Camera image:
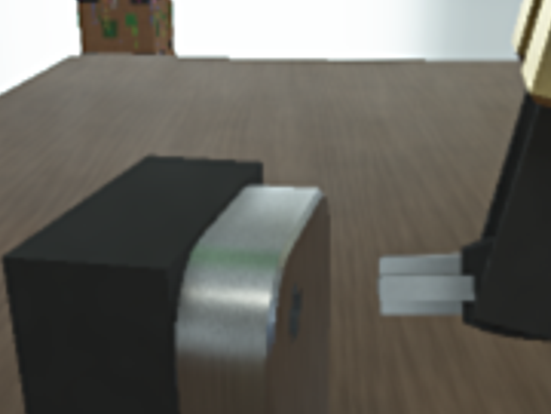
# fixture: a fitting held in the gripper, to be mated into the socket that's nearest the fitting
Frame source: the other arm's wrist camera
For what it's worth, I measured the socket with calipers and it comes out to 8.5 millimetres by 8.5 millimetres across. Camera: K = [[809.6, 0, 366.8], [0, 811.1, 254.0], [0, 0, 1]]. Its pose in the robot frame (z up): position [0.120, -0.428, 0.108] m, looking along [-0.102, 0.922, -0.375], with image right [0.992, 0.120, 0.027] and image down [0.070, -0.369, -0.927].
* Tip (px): (381, 284)
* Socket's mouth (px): (294, 312)
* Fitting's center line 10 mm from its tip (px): (453, 283)
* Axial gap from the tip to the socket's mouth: 12.0 mm
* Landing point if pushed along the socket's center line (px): (298, 278)
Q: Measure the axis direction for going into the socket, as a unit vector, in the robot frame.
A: [-1.00, 0.00, 0.00]
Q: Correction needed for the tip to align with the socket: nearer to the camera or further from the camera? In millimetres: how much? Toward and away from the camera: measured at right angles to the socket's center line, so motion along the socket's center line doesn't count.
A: Hard to tell from this view: probably between 3.0 mm nearer and 7.0 mm further. A closer look or another angle would help.
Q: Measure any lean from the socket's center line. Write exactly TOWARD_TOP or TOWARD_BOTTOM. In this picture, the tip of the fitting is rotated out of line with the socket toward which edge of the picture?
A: TOWARD_BOTTOM
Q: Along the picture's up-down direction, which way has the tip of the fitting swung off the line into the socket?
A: Downward
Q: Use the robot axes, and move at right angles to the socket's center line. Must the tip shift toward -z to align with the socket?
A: Yes
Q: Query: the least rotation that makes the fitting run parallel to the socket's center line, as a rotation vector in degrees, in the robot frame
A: [0, 5, 0]
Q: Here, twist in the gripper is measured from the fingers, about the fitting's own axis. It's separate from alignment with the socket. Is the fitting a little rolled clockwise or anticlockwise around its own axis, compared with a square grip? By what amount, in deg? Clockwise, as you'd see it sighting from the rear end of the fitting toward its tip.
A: 15° clockwise
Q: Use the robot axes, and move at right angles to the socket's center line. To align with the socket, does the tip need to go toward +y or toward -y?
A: -y
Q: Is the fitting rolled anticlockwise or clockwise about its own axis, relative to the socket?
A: Clockwise
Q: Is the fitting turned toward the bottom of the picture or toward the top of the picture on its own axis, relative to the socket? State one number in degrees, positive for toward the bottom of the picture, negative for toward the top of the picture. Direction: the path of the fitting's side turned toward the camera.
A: -15
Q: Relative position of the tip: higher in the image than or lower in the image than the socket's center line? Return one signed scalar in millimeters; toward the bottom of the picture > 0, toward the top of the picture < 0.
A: -4.8
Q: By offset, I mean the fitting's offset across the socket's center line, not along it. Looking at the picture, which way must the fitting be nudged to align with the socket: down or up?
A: Down
